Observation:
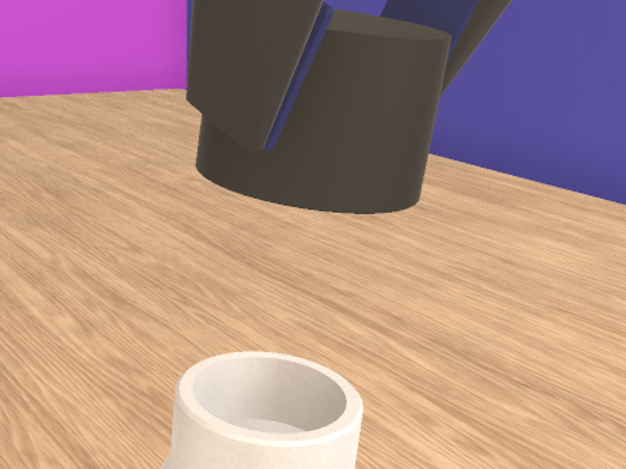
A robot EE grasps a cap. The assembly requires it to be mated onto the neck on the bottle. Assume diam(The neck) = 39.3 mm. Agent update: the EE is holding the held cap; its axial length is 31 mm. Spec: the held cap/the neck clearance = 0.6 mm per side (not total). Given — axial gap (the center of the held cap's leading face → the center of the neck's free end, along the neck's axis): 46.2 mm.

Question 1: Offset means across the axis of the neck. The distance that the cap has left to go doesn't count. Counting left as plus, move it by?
3 mm

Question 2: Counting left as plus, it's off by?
-3 mm

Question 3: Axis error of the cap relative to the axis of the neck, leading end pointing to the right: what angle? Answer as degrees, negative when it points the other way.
-2.5

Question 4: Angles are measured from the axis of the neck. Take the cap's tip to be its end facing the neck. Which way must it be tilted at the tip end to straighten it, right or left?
right

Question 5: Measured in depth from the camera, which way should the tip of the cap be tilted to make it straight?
Away from the camera

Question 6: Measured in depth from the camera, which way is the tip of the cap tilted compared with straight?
Toward the camera

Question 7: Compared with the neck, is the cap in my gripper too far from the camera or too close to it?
It's too far from the camera.
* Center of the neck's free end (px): (269, 392)
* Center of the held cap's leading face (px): (306, 180)
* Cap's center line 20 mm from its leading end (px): (323, 77)
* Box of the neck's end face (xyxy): [179, 351, 359, 441]
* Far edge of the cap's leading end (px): (308, 156)
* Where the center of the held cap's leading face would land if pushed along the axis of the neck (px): (282, 389)
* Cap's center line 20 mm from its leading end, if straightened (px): (318, 78)
